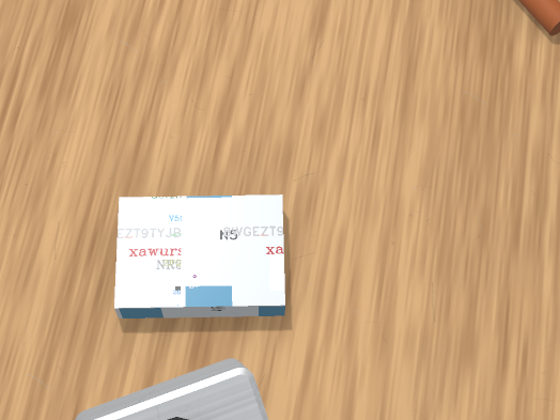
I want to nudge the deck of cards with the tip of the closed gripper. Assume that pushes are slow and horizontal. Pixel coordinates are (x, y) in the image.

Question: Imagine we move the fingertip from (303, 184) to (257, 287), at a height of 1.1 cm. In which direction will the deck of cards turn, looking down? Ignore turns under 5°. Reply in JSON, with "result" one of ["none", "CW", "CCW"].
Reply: {"result": "CW"}
